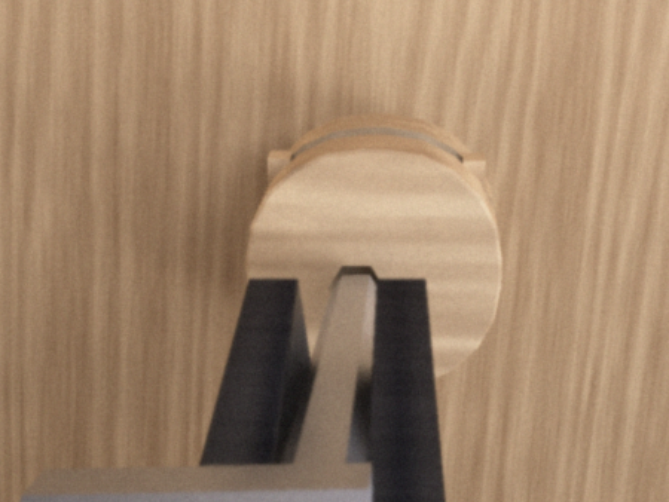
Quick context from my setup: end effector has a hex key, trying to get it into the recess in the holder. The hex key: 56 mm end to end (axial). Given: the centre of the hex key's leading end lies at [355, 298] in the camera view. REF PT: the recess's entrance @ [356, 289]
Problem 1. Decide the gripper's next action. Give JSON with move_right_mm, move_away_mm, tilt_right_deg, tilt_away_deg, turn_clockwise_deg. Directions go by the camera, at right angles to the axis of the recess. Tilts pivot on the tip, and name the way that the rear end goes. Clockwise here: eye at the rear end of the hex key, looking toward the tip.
{"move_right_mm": -0.1, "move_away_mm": 0.0, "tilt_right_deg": 0, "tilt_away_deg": 15, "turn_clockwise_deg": 1}
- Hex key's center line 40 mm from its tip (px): [331, 440]
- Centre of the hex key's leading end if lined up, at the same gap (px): [355, 299]
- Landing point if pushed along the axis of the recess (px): [357, 288]
